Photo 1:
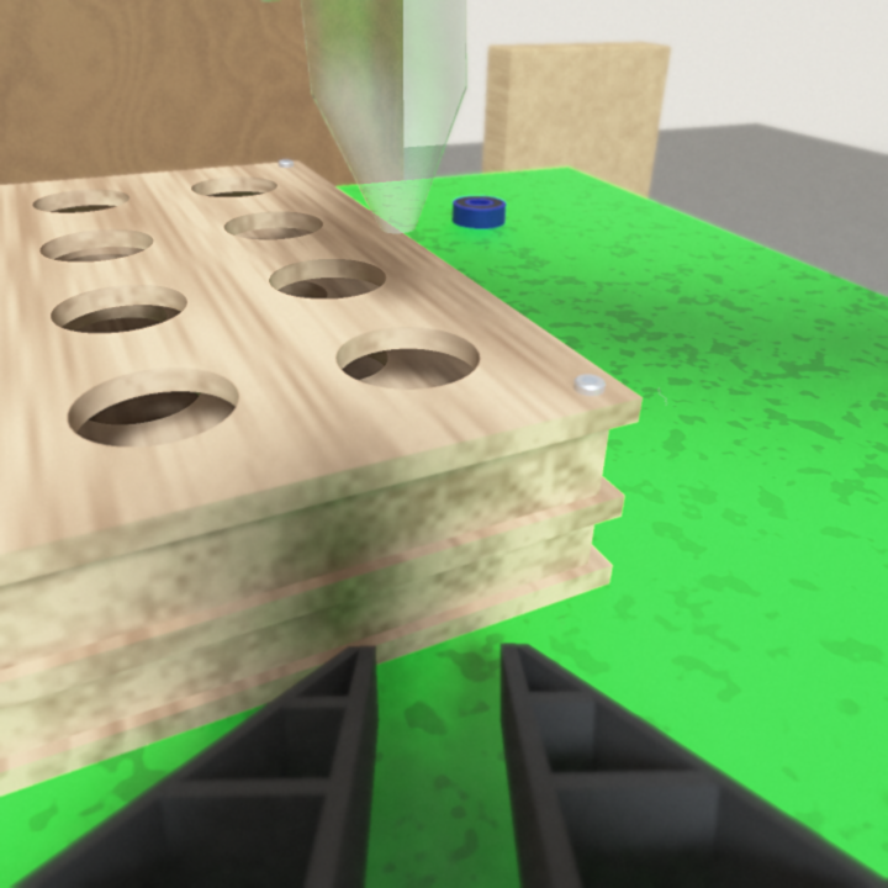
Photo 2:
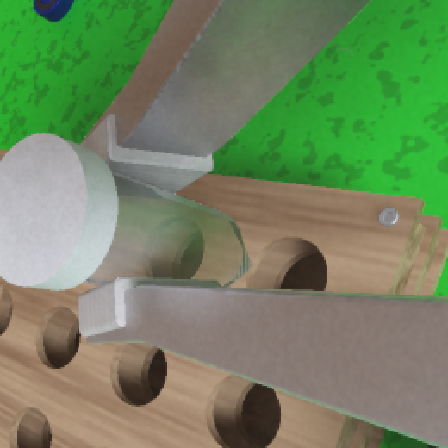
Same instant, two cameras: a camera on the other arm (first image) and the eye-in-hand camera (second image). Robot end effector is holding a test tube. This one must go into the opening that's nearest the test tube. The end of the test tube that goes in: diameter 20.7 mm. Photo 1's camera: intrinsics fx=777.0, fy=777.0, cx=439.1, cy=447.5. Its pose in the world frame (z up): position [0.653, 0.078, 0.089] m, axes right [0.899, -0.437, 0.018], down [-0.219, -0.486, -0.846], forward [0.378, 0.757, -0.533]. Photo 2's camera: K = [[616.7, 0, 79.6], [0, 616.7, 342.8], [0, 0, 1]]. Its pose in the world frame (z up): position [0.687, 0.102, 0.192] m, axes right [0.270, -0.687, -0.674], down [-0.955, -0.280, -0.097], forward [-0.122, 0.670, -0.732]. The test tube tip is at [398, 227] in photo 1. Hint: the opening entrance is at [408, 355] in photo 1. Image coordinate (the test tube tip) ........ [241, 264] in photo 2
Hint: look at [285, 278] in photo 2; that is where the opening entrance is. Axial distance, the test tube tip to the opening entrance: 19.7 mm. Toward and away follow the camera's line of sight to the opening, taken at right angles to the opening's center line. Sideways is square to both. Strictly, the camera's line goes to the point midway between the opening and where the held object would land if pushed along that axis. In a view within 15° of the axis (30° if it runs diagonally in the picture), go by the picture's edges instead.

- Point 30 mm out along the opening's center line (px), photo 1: [407, 157]
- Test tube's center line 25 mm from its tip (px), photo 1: [386, 35]
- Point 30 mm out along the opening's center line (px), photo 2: [229, 256]
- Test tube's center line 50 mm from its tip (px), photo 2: [112, 231]
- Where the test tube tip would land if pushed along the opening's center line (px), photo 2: [276, 278]
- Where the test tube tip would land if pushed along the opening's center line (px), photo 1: [399, 350]
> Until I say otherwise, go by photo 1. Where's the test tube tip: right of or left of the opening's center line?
Left
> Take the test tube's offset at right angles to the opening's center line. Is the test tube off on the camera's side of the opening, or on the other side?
the other side
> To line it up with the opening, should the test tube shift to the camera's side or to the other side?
the camera's side
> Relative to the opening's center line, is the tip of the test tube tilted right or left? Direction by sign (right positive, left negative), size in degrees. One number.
3
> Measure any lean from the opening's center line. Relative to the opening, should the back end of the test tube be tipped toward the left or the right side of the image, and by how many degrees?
Toward the right side, 3 degrees
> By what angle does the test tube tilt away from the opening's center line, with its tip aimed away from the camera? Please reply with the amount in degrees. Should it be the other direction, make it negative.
3
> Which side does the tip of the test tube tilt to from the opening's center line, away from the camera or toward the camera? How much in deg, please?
Away, 3 degrees
